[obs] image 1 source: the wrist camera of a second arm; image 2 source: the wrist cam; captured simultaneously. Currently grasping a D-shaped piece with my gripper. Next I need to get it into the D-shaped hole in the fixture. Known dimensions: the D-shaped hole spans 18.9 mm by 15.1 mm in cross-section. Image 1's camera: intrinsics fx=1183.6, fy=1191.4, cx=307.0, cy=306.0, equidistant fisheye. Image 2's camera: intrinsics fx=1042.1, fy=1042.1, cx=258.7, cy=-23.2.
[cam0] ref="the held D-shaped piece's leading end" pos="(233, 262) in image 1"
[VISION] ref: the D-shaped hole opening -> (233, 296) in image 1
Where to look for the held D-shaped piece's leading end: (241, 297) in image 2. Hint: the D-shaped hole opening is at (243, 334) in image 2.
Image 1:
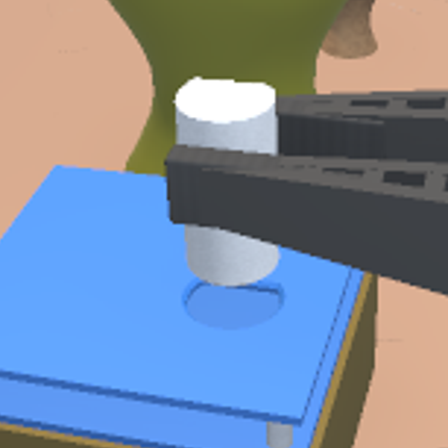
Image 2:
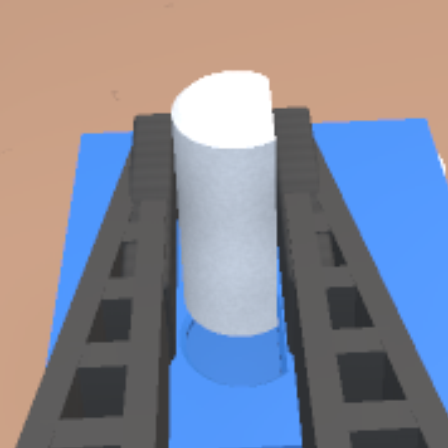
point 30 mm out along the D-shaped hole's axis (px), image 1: (226, 167)
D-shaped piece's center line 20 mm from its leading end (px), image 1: (228, 175)
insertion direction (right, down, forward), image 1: [0.00, 0.79, 0.61]
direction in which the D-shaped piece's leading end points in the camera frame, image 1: [0.00, 0.79, 0.61]
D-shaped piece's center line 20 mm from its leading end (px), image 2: (238, 198)
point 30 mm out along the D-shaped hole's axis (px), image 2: (239, 189)
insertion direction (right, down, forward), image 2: [0.01, 0.88, 0.48]
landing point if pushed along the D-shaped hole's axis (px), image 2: (242, 336)
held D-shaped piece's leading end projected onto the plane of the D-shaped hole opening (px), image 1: (234, 297)
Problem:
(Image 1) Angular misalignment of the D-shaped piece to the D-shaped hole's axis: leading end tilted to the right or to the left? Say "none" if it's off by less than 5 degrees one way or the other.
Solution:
none
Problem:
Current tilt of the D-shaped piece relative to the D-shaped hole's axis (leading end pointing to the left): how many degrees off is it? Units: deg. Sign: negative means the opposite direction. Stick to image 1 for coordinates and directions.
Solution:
0
